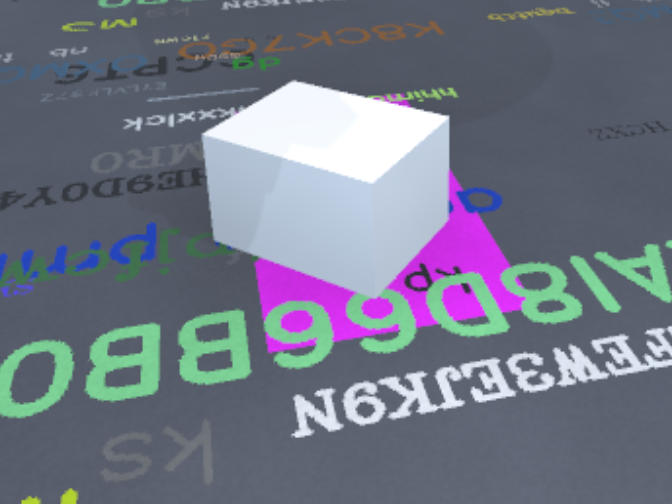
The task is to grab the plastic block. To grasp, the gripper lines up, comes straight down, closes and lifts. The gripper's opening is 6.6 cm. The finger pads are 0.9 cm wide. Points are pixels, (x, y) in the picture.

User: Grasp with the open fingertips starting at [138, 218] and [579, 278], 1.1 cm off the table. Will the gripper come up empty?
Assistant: Yes
